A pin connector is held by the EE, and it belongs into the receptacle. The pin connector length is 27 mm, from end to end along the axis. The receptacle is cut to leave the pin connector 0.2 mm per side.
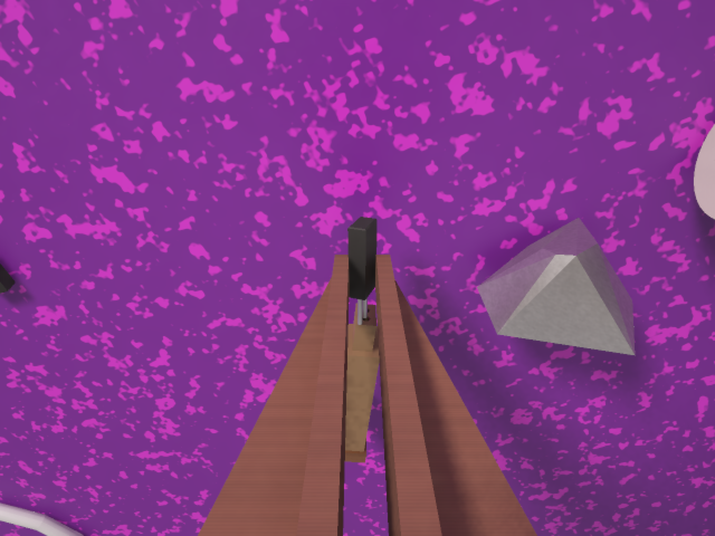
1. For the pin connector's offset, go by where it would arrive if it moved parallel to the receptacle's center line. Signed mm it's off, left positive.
0.7 mm

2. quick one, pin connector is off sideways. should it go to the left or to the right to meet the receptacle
to the right

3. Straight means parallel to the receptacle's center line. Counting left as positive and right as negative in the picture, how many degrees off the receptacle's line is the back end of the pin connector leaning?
7°

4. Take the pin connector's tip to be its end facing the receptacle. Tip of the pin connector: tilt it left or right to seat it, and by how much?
Left by 7°

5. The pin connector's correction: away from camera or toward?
Away from the camera.

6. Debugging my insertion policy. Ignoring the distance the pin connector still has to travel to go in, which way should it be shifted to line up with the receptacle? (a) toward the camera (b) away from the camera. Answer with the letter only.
b

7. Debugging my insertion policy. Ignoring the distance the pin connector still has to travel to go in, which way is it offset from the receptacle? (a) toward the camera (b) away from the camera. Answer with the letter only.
a

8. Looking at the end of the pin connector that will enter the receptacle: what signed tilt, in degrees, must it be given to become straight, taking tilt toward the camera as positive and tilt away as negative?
-8°

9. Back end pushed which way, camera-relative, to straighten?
Toward the camera.

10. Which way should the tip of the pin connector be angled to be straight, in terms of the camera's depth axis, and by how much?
Away from the camera, 8°

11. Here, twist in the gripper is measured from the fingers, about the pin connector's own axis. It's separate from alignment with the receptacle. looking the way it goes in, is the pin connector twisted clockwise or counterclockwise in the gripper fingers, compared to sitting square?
clockwise

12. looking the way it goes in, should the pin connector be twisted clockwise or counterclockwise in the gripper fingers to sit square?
counterclockwise

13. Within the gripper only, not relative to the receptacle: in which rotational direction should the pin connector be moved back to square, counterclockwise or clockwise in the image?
Counterclockwise

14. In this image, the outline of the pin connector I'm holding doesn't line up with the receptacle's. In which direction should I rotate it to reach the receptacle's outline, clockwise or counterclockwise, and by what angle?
Counterclockwise, 21°.

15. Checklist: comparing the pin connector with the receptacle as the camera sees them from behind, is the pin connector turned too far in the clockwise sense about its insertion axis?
Yes

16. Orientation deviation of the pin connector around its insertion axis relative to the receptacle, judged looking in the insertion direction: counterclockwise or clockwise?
clockwise
